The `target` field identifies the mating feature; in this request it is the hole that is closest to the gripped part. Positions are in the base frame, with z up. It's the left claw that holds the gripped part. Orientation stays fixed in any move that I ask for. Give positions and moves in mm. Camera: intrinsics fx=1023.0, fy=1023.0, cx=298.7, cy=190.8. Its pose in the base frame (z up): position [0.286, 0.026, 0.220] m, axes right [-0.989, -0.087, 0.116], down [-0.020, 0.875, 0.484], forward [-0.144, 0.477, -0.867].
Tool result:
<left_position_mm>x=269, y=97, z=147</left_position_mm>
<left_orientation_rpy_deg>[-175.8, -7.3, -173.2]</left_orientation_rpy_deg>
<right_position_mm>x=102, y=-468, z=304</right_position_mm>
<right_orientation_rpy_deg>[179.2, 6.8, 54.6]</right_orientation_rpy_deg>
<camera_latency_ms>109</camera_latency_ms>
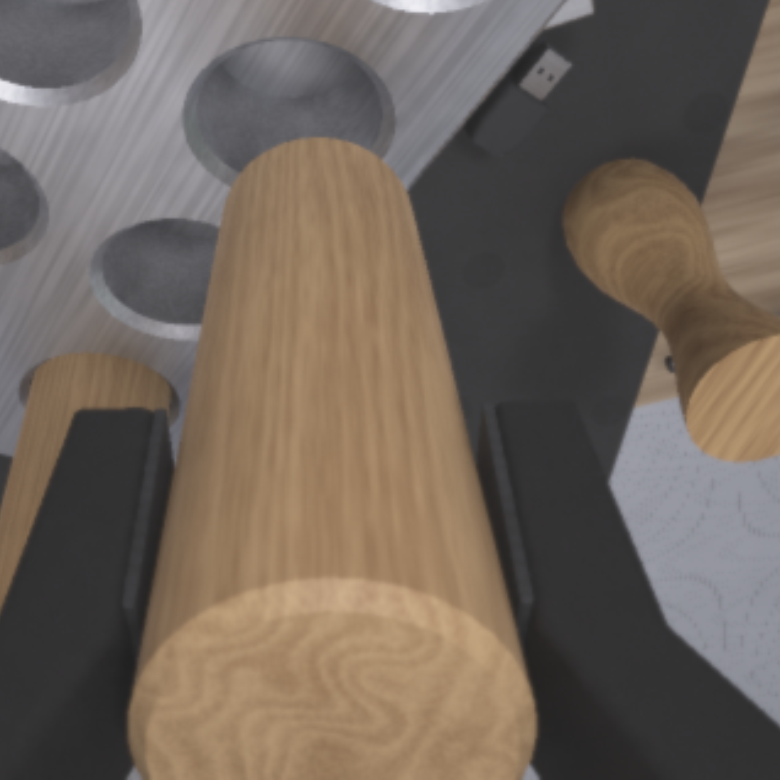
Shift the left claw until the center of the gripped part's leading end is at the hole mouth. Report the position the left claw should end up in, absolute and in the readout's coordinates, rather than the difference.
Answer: x=273, y=87, z=134

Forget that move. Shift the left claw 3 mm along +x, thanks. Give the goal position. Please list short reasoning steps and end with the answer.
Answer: Now at x=269, y=97, z=147
Move by x=3, y=0, z=0
x: 269 + 3 = 272
y: 97 + 0 = 97
z: 147 + 0 = 147
Answer: x=272, y=97, z=147

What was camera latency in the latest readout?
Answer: 109 ms
